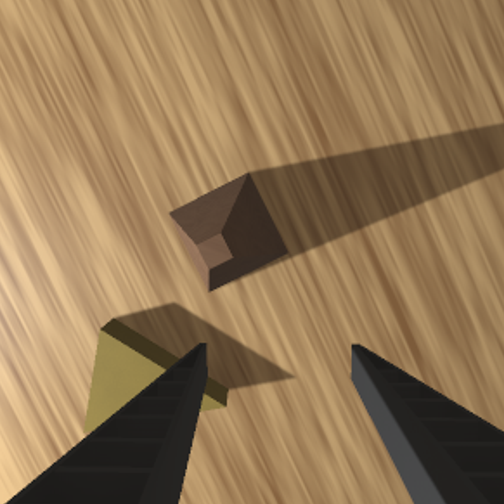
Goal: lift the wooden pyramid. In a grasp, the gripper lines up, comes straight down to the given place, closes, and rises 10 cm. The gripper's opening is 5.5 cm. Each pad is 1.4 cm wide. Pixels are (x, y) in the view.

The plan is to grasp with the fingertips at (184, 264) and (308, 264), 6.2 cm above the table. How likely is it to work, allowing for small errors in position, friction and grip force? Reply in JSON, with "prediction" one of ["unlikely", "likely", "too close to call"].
{"prediction": "too close to call"}
